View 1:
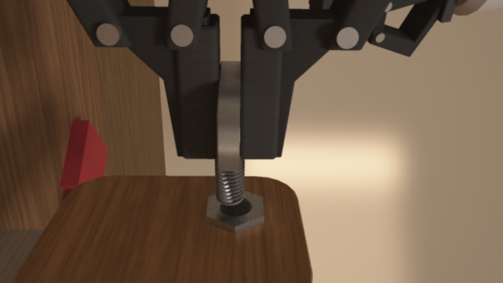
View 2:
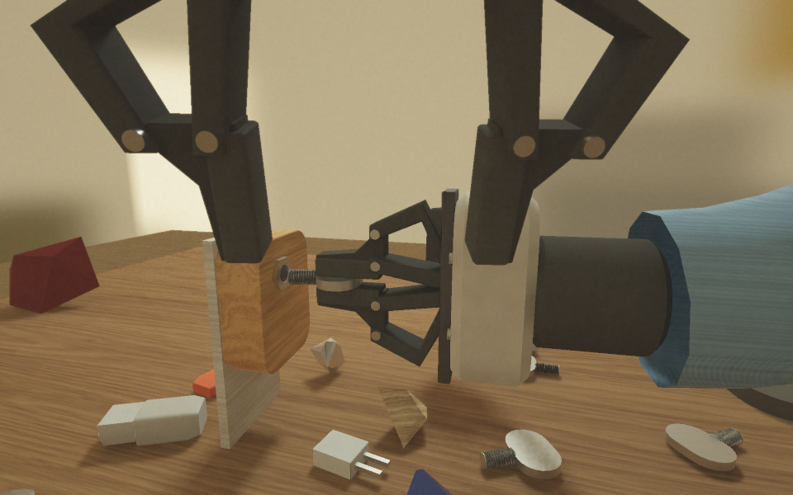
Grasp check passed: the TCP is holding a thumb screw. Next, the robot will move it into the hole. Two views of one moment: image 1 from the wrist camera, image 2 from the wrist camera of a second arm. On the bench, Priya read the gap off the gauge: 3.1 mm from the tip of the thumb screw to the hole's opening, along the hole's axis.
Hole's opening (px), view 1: (235, 206)
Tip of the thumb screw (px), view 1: (229, 196)
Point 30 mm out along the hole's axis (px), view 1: (235, 106)
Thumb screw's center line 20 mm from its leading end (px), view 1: (229, 135)
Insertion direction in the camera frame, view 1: [-0.02, 0.89, 0.46]
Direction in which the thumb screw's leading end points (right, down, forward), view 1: [-0.03, 0.83, 0.56]
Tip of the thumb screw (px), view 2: (290, 276)
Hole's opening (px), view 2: (284, 273)
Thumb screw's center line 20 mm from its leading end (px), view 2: (328, 277)
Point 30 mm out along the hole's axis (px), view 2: (340, 276)
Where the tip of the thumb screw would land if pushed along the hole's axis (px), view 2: (284, 276)
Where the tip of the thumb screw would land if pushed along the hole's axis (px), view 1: (229, 205)
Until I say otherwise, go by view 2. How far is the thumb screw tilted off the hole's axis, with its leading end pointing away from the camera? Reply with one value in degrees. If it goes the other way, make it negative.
-6
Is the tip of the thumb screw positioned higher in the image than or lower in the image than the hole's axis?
Lower
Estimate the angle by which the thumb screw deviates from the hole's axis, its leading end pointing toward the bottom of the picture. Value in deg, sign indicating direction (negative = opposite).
2
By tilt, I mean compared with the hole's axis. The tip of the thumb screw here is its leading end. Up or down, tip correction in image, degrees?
Up 2°
